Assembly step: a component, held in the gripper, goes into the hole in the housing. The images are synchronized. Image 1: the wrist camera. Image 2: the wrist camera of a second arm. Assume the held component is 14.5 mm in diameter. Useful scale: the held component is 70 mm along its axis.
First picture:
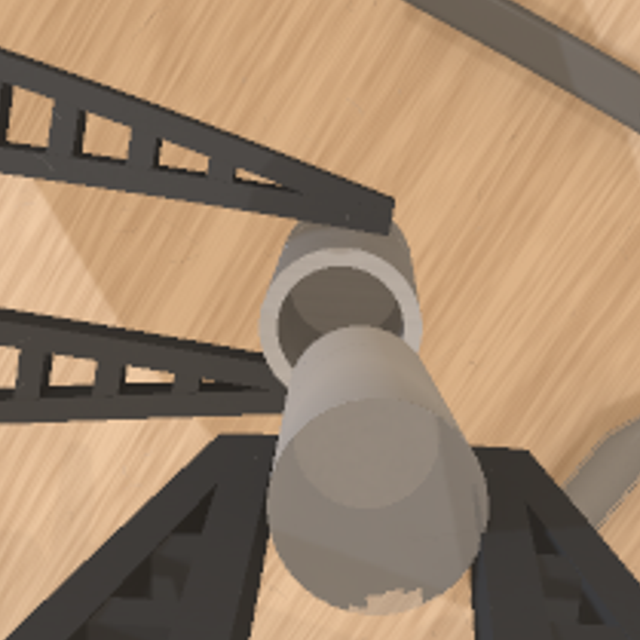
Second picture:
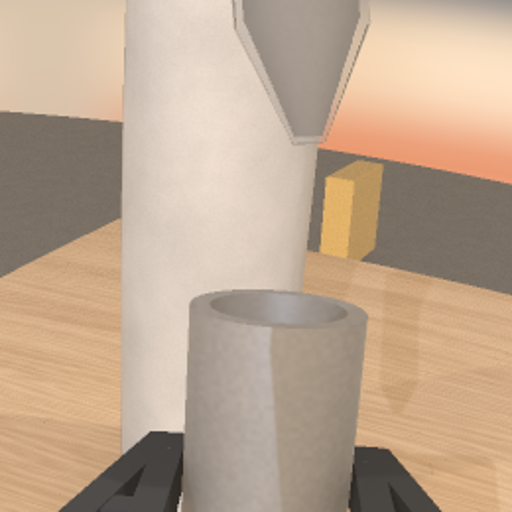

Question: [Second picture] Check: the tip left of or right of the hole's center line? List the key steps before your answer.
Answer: Tip at (308, 143), hole at (278, 307)
Gap along the axis ≈ 18.1 mm
Pushed straight in, it lands at (297, 304)
Its miss has a component of 17.8 px right
Scale that way ≈ 9.06 px/mm
Offset = 17.8 / 9.06 = 2.0 mm
=> Right
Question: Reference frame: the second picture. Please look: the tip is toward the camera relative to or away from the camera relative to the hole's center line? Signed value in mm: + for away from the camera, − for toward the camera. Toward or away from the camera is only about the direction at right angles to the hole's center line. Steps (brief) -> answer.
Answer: Tip at (308, 143), hole at (278, 307)
Gap along the axis ≈ 18.1 mm
Pushed straight in, it lands at (297, 304)
Its miss has a component of 4.9 px away from the camera
Scale that way ≈ 1.87 px/mm
Offset = 4.9 / 1.87 = 2.6 mm
=> 2.6
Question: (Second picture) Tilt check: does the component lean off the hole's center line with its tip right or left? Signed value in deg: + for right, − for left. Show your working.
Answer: Tip at (308, 143)
10 mm back along its center line: (303, 52)
If it were straight, that would be at (314, 53)
The difference has a component of 10.9 px left
At about 9.45 px/mm, that's 10.9 / 9.45 = 1.2 mm
Its back end leans asin(1.2 / 10) = 7° that way, so its tip points right
=> 7
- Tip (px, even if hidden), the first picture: (357, 382)
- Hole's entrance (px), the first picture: (340, 328)
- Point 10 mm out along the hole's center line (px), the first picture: (338, 345)
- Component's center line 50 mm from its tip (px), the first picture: (369, 457)
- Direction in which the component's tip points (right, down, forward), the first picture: [0.02, -0.27, 0.96]
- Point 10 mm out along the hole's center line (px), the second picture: (285, 217)
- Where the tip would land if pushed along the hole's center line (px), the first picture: (358, 348)
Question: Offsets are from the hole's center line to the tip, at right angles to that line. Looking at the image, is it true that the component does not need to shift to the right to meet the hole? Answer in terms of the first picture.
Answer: Yes
